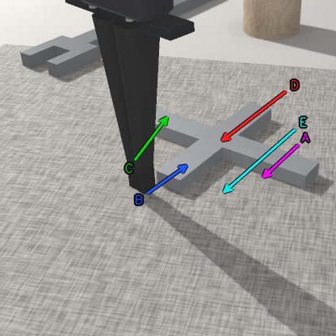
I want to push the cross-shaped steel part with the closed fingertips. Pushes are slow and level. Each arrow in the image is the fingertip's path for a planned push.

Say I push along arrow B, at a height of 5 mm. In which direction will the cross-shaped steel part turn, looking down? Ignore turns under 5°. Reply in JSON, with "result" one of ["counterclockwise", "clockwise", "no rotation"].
{"result": "no rotation"}
